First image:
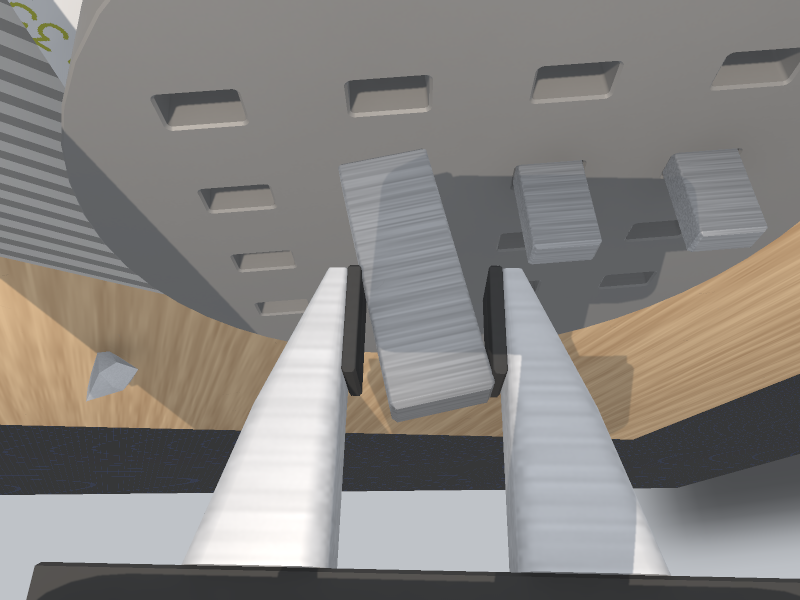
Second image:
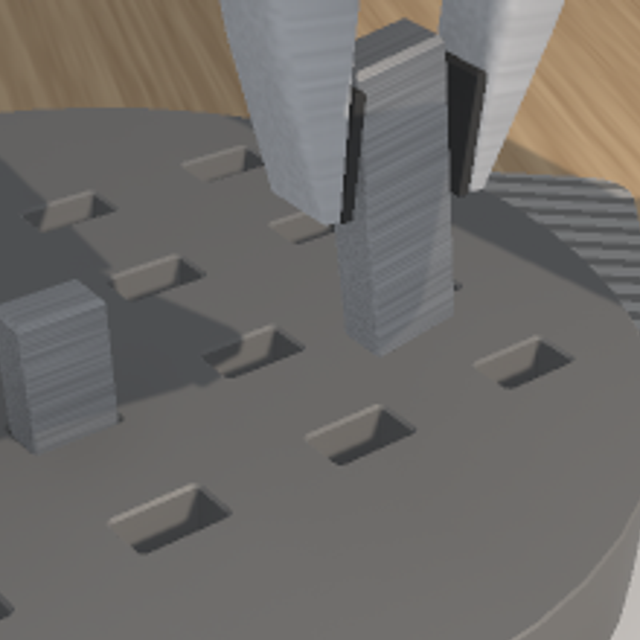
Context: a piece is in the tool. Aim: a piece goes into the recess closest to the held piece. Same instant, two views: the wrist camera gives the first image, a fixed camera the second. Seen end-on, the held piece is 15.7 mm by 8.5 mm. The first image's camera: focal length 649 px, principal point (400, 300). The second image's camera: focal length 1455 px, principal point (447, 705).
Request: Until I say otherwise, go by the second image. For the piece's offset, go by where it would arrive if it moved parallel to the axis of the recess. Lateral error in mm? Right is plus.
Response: 5.7 mm
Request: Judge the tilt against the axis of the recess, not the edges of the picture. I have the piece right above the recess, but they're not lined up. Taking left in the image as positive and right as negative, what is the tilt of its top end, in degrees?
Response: 5.9°
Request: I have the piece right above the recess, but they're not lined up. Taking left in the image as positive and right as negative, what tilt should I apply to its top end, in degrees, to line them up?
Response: -5.9°
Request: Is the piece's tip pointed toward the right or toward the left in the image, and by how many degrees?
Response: Toward the right, 5.9°
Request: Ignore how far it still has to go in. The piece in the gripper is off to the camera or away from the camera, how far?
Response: To the camera, 2.6 mm.
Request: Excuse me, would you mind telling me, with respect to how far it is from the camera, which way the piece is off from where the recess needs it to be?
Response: Too near the camera
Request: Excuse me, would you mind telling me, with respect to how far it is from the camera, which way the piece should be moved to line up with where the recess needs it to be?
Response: Farther from the camera
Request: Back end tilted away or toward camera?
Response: toward
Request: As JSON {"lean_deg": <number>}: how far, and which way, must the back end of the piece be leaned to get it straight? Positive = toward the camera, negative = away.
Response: {"lean_deg": -5.1}
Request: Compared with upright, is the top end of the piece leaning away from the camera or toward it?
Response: toward
